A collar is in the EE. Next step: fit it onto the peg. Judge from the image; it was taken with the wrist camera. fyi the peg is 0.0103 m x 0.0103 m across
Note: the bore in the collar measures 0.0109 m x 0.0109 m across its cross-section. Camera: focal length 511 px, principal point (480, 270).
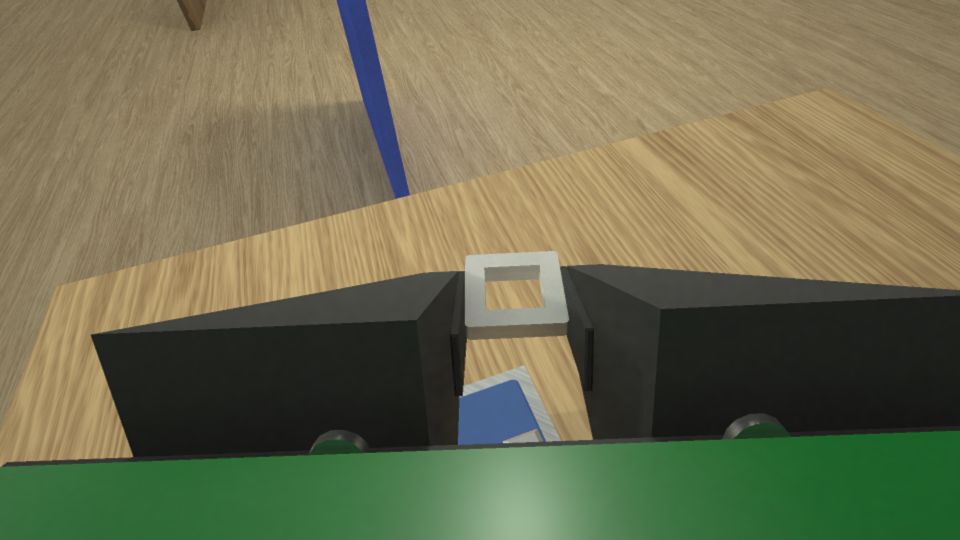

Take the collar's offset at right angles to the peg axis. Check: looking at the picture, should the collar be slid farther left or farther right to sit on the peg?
Farther right

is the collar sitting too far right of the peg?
no

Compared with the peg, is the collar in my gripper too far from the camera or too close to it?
It's too far from the camera.

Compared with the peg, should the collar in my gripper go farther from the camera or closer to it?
It should go closer to the camera.

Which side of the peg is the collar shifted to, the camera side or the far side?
The far side, 3.4 mm.

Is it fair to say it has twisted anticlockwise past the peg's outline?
No
